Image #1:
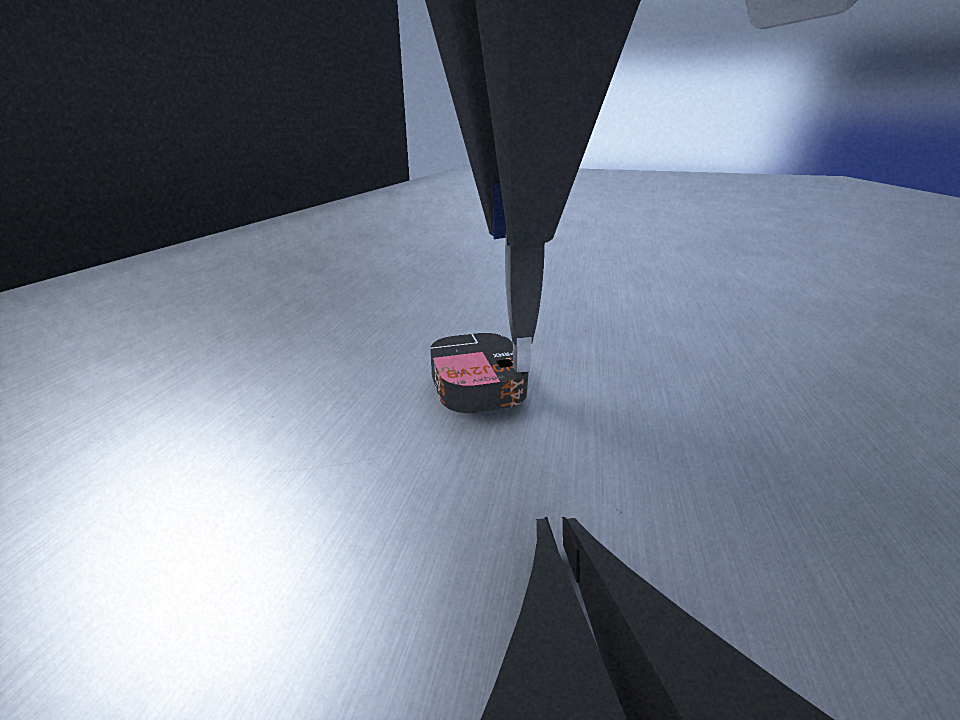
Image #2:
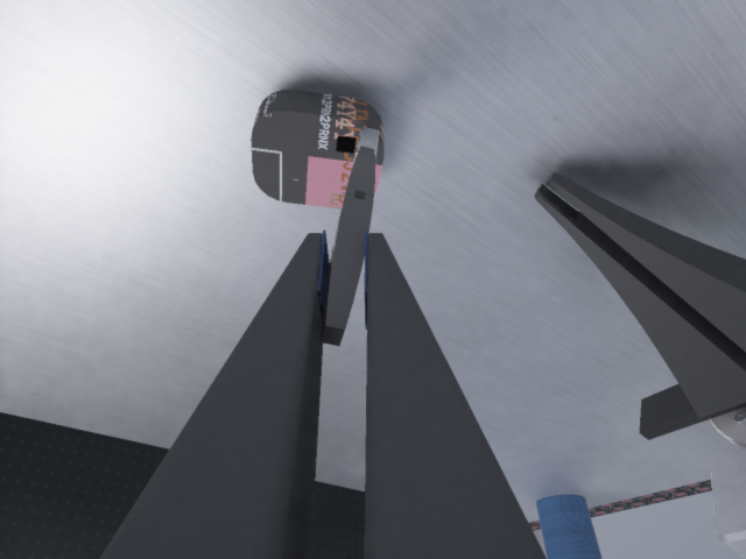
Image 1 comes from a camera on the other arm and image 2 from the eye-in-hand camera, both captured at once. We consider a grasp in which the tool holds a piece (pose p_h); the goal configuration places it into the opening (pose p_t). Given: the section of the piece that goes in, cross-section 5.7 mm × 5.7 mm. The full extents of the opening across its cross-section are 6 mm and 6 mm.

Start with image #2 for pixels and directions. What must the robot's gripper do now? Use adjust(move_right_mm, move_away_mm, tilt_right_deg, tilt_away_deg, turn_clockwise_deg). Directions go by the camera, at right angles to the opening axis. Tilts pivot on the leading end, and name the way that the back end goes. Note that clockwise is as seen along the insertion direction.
adjust(-7.0, 3.7, 6, 1, -4)
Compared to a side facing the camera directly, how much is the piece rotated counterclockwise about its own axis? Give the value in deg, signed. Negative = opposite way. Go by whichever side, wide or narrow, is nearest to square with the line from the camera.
-4
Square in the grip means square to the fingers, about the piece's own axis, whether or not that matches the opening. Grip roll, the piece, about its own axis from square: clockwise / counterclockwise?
clockwise
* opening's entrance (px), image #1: (505, 363)
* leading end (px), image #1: (521, 369)
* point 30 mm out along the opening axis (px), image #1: (508, 290)
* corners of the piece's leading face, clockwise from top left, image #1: (512, 366), (526, 365), (530, 371), (516, 372)
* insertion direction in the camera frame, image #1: [-0.01, 0.87, 0.49]
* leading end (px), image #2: (368, 136)
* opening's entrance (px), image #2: (346, 144)
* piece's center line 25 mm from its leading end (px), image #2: (359, 187)
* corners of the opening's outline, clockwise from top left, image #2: (337, 134), (356, 137), (354, 153), (335, 151)
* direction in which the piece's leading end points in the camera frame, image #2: [0.09, -0.75, 0.65]
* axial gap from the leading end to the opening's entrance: 0.4 mm
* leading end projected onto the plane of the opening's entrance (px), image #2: (368, 135)
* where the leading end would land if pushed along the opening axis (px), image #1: (521, 370)
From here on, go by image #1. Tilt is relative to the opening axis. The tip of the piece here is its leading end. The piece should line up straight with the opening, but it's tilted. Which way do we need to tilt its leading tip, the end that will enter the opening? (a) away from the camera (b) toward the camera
a
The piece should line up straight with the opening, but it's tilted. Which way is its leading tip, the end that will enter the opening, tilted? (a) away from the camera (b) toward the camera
b
